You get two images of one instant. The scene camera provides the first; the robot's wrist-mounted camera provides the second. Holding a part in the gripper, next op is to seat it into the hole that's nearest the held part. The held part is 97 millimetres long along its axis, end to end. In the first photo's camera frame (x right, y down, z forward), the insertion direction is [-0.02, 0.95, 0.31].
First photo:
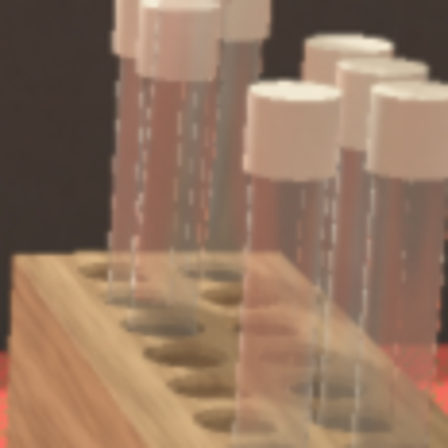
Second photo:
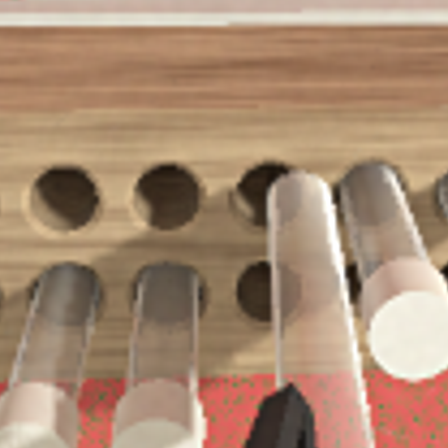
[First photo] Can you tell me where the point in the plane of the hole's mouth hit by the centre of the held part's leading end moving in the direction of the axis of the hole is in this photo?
[163, 347]

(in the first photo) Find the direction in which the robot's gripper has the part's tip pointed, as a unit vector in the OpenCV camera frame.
[-0.05, 0.94, 0.33]

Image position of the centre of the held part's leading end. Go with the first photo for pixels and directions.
[166, 298]

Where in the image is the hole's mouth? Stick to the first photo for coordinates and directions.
[186, 355]

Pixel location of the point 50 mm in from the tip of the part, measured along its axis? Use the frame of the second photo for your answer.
[315, 346]

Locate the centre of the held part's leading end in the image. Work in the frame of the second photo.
[299, 199]

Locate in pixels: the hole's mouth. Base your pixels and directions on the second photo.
[269, 198]

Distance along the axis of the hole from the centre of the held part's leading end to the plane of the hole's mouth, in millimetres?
8 mm

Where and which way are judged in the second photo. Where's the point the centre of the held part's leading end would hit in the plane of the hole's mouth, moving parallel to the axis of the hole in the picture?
[296, 182]

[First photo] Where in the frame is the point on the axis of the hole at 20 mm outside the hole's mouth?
[193, 234]

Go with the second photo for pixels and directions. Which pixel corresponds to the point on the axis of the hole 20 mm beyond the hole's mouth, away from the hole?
[274, 242]

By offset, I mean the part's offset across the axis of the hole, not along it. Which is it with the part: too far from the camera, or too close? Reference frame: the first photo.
Too far from the camera, 4 mm.

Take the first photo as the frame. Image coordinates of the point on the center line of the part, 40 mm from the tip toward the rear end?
[189, 53]

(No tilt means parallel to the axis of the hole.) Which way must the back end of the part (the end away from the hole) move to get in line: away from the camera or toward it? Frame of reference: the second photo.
Toward it

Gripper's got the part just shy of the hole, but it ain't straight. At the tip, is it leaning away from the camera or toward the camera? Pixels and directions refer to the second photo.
Toward
